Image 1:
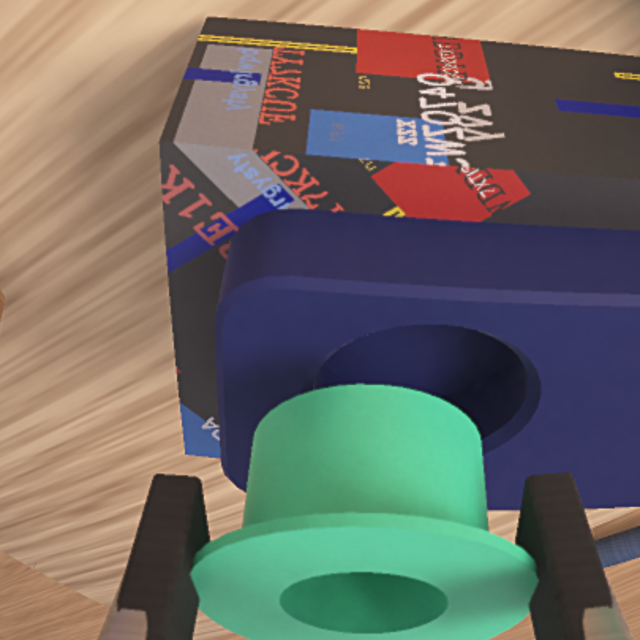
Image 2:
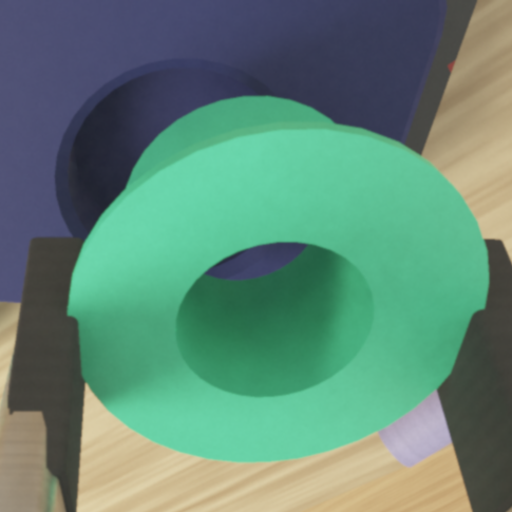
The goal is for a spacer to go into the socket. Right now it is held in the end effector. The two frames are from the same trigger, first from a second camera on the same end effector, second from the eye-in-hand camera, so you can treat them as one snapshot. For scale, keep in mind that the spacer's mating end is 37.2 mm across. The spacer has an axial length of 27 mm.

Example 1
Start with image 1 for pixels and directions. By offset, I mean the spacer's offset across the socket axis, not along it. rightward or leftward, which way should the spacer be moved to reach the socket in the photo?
rightward
